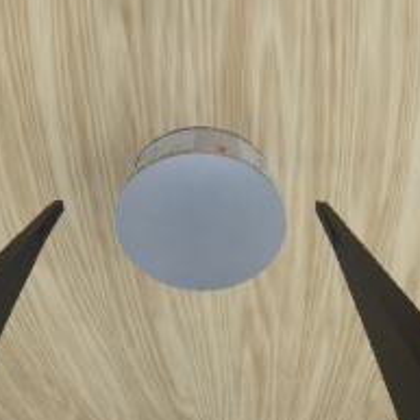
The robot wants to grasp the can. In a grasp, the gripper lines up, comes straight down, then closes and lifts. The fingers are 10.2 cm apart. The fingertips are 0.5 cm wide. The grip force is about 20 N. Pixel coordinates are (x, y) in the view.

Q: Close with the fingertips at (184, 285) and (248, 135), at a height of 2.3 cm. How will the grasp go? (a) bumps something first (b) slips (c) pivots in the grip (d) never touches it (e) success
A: e
